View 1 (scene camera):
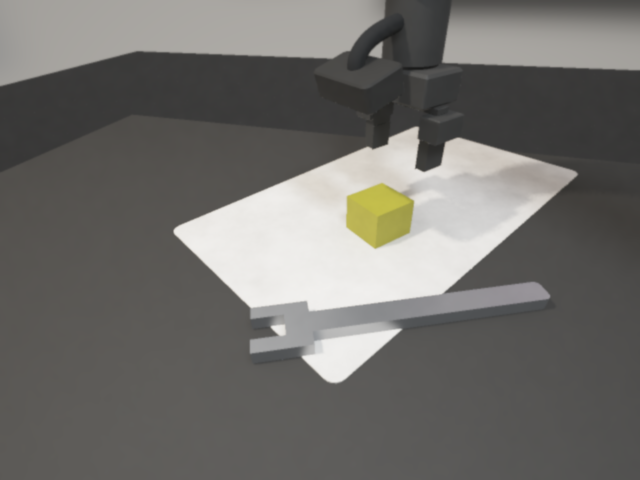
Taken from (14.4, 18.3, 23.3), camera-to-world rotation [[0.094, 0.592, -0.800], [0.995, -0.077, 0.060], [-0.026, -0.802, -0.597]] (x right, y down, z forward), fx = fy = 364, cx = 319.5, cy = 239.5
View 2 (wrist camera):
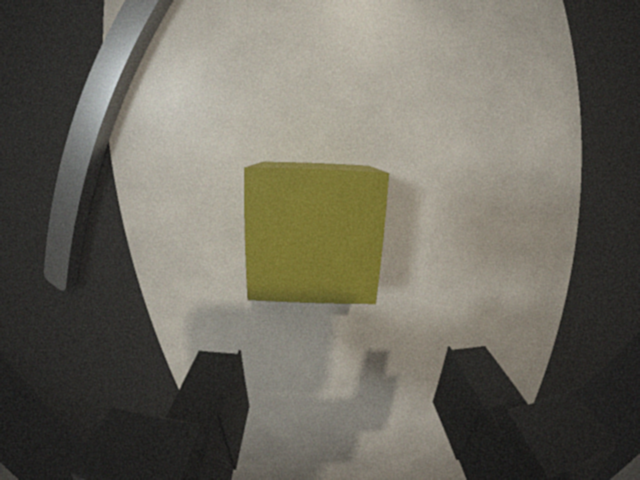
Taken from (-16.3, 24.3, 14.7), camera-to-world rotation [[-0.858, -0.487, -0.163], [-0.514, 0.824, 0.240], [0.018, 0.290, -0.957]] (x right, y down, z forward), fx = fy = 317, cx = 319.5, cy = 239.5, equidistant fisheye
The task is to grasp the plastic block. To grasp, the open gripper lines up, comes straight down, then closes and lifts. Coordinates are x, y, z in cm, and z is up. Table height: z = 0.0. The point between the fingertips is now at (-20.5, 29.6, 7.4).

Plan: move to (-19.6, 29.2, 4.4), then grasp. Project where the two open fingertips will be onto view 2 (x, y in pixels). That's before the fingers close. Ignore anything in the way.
(243, 309) and (404, 310)

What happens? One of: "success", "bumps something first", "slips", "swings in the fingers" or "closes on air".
closes on air
